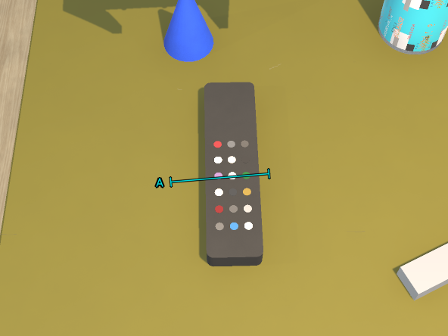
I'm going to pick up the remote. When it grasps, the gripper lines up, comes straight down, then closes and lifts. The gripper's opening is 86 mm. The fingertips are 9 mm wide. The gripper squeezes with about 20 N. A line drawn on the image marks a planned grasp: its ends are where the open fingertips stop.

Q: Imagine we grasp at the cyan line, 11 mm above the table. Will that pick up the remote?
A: Yes.
